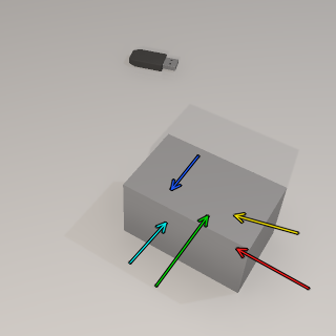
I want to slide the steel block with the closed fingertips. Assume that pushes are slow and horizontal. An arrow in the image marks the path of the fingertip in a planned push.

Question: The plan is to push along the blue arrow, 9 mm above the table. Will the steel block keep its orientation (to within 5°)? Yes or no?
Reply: No
